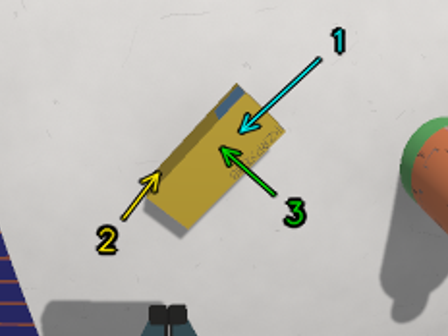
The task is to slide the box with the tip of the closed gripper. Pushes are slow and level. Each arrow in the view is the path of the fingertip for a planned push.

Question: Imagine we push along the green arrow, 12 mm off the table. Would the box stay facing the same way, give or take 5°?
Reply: No.
